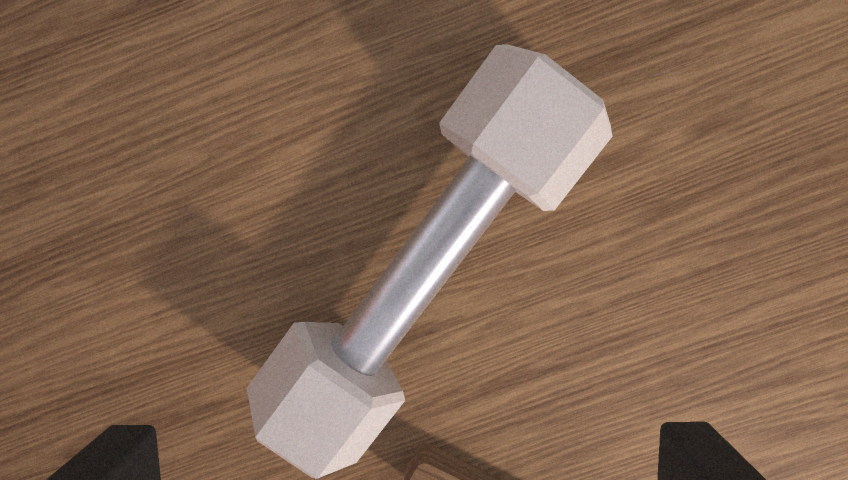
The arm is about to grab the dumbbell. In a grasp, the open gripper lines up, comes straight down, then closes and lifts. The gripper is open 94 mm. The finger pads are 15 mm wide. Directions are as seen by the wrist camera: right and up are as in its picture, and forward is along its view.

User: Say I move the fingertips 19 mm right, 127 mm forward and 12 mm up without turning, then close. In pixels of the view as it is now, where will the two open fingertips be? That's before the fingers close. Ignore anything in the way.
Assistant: (351, 314) and (572, 312)

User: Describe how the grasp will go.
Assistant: A finger hits the dumbbell on the way in.
